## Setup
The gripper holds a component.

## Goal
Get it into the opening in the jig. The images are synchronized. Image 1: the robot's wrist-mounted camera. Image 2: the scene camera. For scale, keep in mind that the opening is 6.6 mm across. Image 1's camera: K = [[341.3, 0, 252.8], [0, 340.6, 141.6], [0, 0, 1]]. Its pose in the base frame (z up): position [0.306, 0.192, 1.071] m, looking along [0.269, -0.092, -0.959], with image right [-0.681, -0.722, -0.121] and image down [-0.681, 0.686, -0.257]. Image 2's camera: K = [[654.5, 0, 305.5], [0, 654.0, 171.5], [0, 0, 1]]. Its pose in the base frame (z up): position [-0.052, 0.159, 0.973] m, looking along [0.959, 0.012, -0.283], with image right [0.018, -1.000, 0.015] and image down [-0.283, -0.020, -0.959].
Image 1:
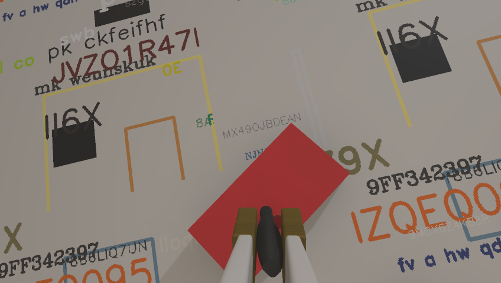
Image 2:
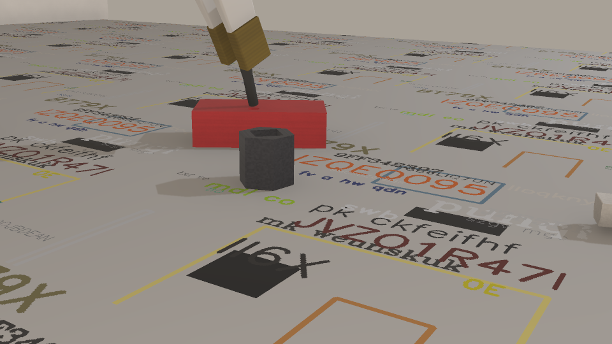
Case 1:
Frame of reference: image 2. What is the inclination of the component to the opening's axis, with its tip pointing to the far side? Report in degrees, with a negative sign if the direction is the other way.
17.4

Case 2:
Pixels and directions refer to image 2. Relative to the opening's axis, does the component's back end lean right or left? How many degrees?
Left, 10.2°

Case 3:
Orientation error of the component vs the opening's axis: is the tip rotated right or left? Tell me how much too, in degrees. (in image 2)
Right, 10.2°

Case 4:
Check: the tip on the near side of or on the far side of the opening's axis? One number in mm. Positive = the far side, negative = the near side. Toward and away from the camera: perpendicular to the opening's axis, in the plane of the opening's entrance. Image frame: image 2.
7.4
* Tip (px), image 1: (266, 211)
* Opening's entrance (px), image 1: (277, 222)
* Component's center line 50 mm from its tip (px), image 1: (270, 252)
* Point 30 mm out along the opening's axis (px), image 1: (273, 219)
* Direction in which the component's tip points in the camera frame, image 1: [0.01, -0.07, 1.00]
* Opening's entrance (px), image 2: (253, 108)
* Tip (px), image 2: (253, 104)
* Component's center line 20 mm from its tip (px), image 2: (247, 73)
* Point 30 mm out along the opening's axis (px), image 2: (253, 55)
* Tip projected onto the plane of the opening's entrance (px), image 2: (253, 106)
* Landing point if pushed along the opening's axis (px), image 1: (266, 211)

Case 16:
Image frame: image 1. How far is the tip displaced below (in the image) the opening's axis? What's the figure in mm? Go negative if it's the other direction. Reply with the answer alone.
-4.9

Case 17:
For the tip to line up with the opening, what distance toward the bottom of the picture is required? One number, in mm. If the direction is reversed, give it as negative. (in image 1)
4.9
